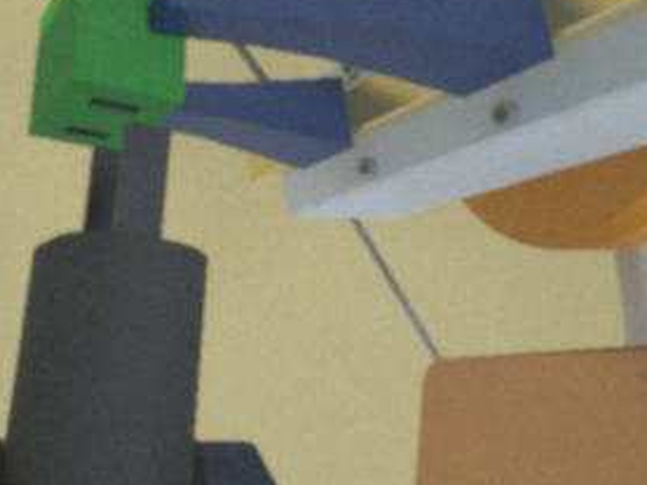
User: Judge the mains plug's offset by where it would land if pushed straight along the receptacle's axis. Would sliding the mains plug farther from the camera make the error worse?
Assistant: No

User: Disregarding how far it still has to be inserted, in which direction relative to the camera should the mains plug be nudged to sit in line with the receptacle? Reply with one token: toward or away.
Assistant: away

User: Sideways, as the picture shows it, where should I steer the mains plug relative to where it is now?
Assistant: Further left

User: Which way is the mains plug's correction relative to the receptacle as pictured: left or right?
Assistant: Left

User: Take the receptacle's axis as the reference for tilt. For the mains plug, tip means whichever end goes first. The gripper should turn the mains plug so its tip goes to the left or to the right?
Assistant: So the tip goes to the left.

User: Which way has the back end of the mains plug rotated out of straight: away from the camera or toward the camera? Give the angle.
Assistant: Away from the camera, 2°

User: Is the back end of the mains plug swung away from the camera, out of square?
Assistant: Yes
